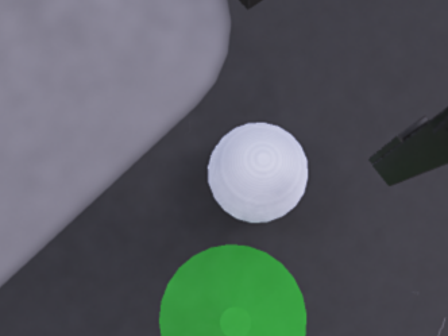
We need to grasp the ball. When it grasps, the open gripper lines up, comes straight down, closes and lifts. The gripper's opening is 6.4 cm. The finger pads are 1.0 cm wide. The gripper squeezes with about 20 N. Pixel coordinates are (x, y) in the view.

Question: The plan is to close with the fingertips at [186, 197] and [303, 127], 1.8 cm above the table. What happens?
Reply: It's held firmly, and lifts cleanly.
